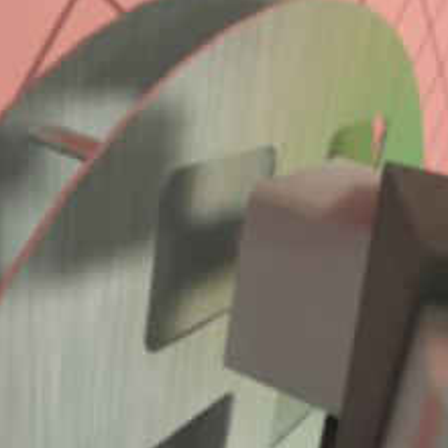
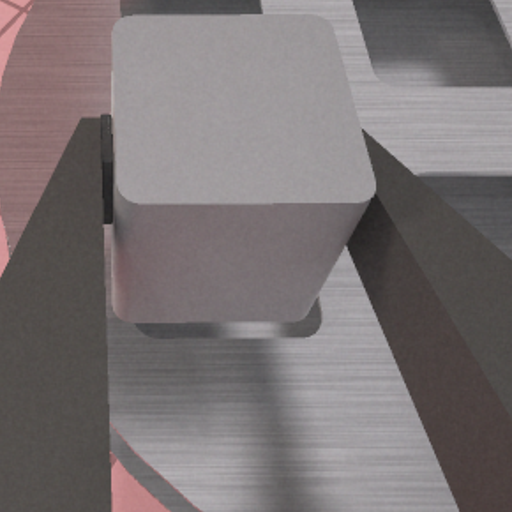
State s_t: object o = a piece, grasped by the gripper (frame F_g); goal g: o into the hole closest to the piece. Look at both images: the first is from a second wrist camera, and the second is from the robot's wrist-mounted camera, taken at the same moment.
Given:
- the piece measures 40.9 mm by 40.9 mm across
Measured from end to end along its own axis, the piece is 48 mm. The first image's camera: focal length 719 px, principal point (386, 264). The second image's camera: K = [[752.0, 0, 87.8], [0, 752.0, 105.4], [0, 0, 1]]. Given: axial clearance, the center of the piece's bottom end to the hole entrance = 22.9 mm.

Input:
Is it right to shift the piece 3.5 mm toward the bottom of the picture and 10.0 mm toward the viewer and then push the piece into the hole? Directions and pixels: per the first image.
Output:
Not yet. That move goes the wrong way. Move the piece 3.5 mm toward the bottom of the picture and 10.0 mm away from the viewer. Then guide it straight in.
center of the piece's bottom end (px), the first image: (286, 257)
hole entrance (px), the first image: (215, 244)
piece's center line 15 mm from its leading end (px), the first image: (346, 280)
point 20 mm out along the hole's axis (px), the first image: (286, 273)
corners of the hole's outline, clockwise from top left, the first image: (163, 171), (280, 142), (252, 297), (141, 361)
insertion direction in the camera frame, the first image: [-0.89, -0.35, 0.28]
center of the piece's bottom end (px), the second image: (203, 233)
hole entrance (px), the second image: (219, 249)
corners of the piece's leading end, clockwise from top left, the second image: (109, 157), (280, 156), (312, 322), (112, 322)
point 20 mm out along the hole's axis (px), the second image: (231, 210)
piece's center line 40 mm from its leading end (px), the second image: (227, 126)
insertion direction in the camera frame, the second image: [0.00, 0.60, 0.80]
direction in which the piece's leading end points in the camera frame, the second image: [0.01, 0.61, 0.79]
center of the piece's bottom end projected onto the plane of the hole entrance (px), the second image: (191, 277)
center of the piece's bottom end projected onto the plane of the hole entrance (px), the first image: (200, 222)
